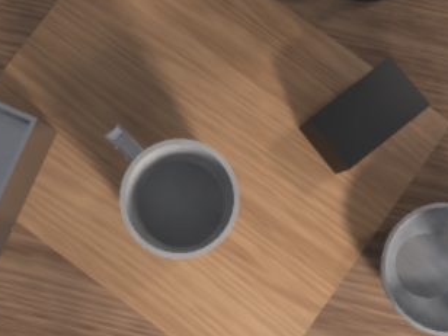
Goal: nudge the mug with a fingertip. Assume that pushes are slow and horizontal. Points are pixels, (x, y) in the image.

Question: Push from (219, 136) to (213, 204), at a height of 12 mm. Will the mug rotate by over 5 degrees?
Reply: Yes

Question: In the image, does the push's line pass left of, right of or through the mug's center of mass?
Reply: Right of it

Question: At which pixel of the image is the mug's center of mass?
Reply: (174, 196)

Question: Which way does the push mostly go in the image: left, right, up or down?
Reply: down
